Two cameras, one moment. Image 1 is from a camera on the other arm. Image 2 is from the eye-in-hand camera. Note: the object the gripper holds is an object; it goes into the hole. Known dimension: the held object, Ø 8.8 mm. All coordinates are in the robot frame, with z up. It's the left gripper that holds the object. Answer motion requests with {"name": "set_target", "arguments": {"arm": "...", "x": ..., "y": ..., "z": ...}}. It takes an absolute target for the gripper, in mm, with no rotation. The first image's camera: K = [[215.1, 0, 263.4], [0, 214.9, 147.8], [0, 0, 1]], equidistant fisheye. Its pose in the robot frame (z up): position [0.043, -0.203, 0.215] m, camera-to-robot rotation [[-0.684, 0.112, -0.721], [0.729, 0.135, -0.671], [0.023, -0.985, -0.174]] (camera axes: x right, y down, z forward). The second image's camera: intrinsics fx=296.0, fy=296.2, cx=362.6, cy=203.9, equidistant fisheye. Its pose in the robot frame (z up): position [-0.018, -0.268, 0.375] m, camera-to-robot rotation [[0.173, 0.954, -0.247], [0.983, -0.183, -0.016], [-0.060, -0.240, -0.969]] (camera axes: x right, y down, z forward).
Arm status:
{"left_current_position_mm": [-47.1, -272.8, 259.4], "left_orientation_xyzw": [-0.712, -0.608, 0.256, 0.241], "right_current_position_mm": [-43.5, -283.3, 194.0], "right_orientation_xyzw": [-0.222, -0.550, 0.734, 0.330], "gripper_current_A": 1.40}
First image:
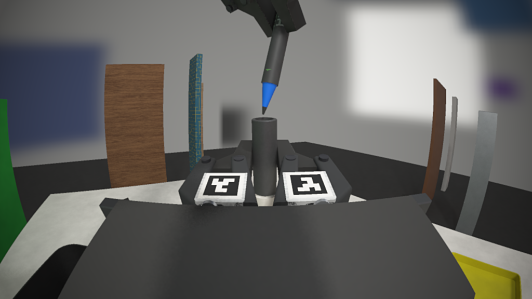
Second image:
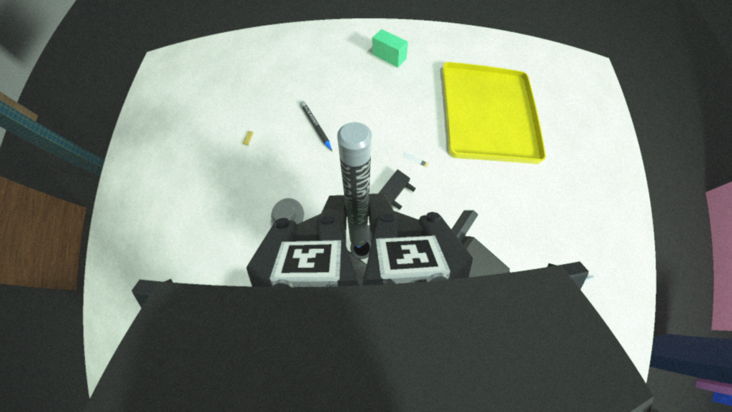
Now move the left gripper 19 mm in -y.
{"name": "set_target", "arguments": {"arm": "left", "x": -47.1, "y": -291.8, "z": 259.4}}
